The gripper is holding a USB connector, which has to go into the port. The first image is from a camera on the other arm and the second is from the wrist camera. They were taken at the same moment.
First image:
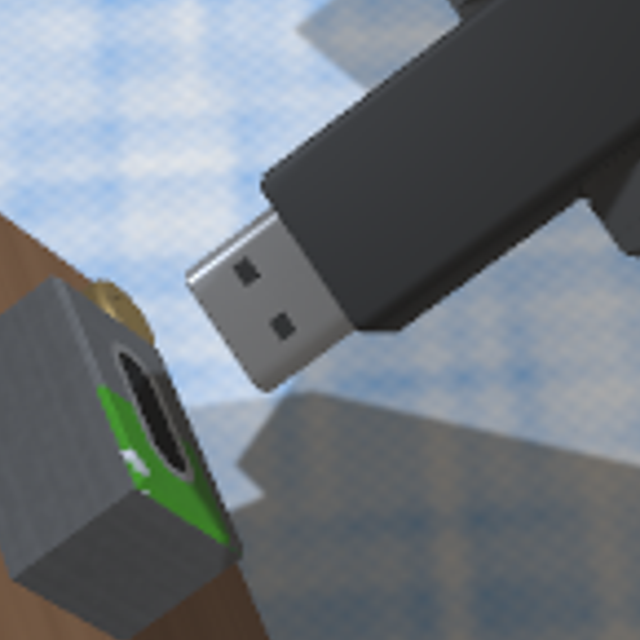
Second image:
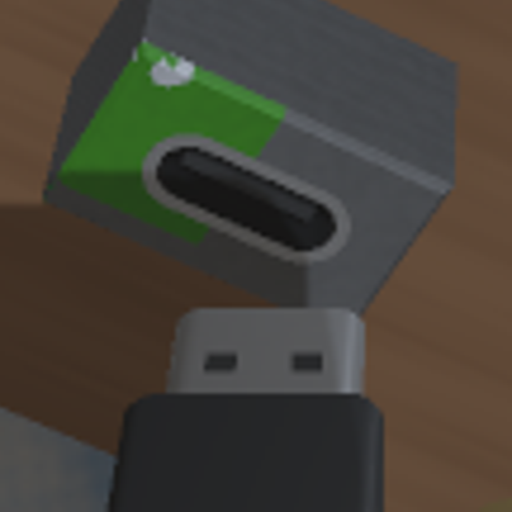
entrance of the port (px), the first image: [152, 411]
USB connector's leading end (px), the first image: [224, 334]
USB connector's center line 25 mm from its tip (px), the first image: [589, 61]
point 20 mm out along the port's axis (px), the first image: [440, 196]
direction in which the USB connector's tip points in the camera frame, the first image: [-0.79, 0.56, 0.26]
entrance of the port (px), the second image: [246, 198]
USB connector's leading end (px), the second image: [271, 326]
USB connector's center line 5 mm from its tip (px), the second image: [261, 416]
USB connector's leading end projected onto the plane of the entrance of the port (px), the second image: [281, 239]
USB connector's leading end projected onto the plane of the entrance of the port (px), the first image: [151, 389]
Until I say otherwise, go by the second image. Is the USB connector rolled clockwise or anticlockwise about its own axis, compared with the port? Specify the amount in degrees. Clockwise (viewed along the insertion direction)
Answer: anticlockwise, 30°
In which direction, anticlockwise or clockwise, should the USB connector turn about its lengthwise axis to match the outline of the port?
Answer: clockwise
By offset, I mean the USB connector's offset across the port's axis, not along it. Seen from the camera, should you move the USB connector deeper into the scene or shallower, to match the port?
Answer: Shallower
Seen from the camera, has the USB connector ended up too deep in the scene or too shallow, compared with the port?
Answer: Too deep
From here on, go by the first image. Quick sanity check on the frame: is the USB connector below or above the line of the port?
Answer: Above
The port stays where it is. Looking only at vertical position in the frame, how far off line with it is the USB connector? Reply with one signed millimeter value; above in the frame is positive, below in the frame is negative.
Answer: +1.0 mm
